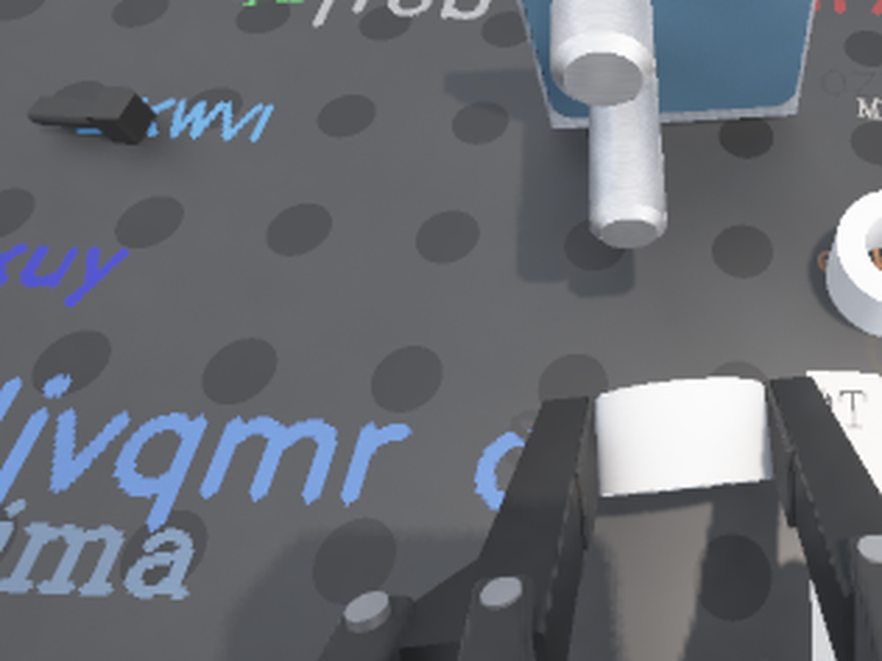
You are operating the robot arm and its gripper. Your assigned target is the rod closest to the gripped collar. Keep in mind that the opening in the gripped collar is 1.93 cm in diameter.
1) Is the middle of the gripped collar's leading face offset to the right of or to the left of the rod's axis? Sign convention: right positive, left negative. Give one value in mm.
8.4

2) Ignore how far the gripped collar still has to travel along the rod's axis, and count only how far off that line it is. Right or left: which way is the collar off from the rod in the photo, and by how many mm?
Right, 8.4 mm

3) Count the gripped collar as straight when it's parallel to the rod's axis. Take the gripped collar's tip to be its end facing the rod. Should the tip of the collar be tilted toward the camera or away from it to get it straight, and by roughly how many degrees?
Away from the camera, 11°

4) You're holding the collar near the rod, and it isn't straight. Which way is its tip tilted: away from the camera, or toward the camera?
toward

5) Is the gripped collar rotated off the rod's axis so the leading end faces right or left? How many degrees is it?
0 deg

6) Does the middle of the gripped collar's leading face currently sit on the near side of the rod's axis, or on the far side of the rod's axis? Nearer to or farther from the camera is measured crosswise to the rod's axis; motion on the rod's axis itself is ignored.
Far side

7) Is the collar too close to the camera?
No.

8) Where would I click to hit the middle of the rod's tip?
(629, 234)

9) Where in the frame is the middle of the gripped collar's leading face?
(680, 393)

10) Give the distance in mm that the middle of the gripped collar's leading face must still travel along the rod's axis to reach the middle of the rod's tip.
32.1 mm

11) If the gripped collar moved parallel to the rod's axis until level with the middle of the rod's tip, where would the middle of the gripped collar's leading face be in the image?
(670, 251)

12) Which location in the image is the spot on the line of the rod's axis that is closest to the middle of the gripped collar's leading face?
(634, 382)

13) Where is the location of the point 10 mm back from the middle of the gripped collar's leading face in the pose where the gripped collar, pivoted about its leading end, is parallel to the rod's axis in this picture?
(684, 444)

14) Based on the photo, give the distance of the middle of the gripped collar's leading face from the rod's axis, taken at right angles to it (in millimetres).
11.7
